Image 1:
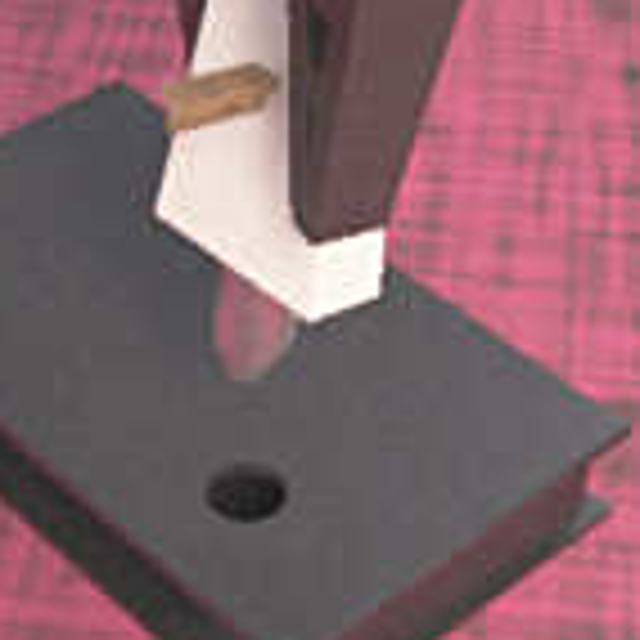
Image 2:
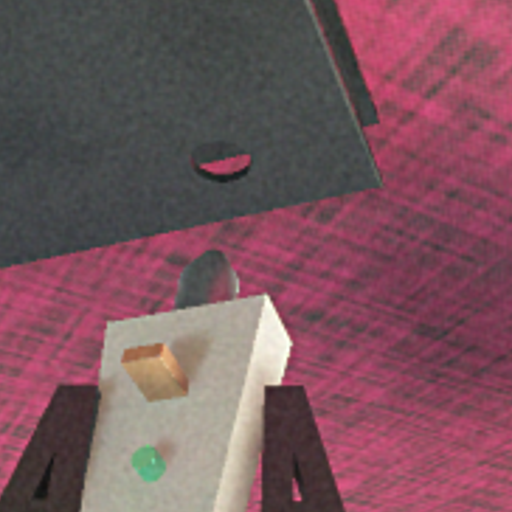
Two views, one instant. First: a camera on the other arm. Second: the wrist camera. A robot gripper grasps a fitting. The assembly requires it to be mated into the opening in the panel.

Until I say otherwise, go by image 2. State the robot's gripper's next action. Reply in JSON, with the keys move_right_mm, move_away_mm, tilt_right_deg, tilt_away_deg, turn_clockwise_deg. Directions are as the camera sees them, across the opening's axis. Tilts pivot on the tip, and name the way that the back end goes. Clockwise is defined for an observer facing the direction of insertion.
{"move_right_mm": -0.1, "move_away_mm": -0.2, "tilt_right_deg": 5, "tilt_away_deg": 10, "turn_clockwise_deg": 0}
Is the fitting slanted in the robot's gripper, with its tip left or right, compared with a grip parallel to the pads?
Right
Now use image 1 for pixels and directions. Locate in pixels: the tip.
(244, 373)
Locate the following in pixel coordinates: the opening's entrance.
(246, 492)
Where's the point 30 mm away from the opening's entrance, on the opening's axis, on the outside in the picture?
(246, 272)
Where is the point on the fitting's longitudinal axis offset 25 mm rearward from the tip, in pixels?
(284, 142)
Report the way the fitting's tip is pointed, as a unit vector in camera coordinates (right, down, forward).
[-0.16, 0.69, 0.71]
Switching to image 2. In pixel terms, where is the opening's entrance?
(220, 162)
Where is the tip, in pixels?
(214, 258)
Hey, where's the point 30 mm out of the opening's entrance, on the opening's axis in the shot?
(208, 336)
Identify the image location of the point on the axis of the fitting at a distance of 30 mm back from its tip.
(177, 439)
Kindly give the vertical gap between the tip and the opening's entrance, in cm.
1.74 cm
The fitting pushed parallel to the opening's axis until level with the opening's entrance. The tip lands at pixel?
(221, 163)
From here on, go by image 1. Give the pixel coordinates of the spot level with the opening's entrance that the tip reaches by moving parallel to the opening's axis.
(245, 493)
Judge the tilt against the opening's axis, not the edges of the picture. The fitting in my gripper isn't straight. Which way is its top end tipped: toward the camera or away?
Away from the camera.
